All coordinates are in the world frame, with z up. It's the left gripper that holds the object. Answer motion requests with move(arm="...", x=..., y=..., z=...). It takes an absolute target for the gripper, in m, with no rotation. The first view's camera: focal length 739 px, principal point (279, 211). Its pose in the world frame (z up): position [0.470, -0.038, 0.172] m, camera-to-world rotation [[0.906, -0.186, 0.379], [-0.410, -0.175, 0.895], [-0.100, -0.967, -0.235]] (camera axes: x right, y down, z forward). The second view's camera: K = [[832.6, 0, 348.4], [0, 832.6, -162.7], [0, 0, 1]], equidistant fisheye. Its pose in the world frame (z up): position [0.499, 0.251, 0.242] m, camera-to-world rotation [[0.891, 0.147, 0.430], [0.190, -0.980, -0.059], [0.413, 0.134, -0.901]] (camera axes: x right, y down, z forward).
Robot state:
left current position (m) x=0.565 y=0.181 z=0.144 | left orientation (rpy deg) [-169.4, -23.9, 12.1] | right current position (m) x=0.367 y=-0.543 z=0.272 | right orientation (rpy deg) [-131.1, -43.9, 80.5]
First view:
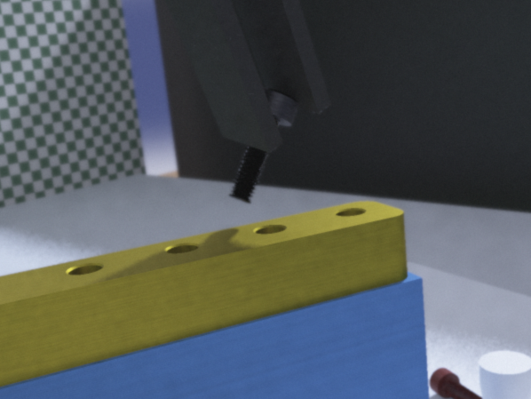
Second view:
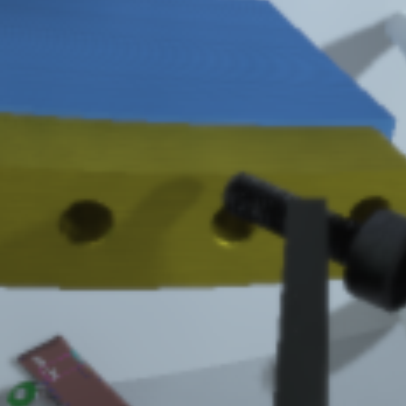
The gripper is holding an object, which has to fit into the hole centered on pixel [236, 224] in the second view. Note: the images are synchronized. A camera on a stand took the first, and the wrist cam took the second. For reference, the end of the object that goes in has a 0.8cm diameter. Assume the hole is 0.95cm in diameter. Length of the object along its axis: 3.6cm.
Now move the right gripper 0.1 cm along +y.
move(arm="right", x=0.367, y=-0.542, z=0.272)
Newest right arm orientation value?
[-131.1, -43.9, 80.5]
